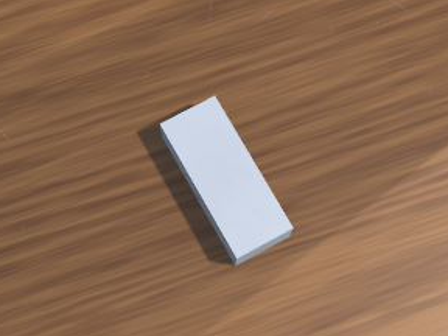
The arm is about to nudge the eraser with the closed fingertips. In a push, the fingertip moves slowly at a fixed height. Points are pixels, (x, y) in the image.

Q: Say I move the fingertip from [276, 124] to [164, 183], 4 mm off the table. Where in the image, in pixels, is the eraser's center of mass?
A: [225, 180]

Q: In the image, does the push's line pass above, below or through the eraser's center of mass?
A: Above it

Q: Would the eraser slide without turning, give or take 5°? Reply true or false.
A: false
